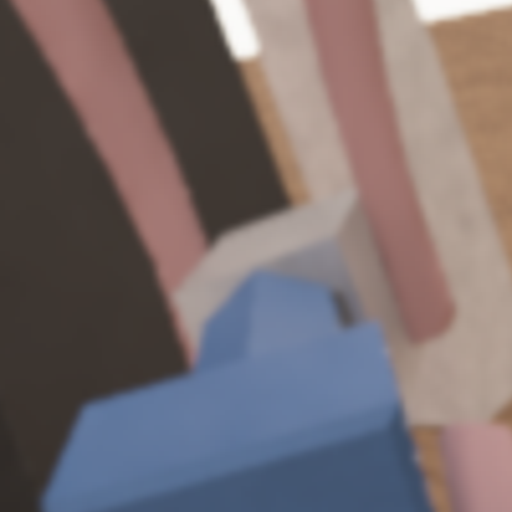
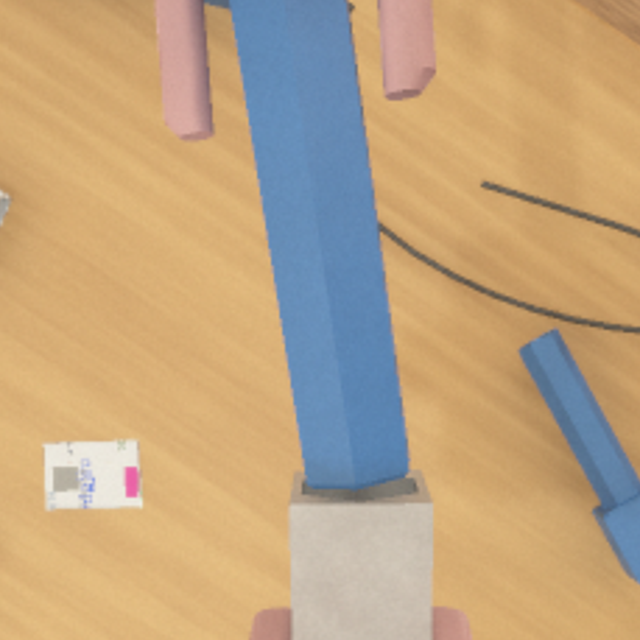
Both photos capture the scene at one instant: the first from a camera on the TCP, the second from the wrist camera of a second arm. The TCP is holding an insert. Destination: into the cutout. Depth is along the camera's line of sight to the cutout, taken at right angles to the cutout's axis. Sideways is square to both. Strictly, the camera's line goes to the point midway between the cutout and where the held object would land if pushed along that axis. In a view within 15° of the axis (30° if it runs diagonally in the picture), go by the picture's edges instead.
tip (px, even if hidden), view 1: (277,338)
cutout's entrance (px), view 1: (289,356)
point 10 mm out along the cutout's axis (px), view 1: (276,381)
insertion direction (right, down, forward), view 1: [0.15, -0.22, 0.96]
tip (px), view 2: (360,477)
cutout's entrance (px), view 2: (359,485)
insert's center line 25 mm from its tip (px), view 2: (331,280)
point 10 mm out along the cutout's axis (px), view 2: (358,410)
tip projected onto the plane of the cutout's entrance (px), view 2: (360,490)
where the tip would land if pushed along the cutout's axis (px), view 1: (279,334)

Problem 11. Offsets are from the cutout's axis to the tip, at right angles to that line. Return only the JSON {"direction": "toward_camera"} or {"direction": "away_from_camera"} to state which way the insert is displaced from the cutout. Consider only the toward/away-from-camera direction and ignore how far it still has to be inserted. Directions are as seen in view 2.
{"direction": "toward_camera"}

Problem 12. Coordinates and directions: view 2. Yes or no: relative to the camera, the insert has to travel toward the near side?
No

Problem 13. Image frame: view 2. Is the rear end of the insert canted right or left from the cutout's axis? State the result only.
left

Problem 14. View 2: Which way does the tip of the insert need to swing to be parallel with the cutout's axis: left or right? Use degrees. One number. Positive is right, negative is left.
-8

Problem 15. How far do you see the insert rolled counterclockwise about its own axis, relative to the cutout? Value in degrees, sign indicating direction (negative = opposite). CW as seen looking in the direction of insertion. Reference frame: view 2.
-5

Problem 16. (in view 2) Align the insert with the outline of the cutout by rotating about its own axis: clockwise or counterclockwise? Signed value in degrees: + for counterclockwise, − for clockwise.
5

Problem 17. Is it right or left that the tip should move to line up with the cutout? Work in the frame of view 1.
right

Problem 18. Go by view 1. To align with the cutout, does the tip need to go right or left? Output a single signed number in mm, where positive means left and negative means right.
-2
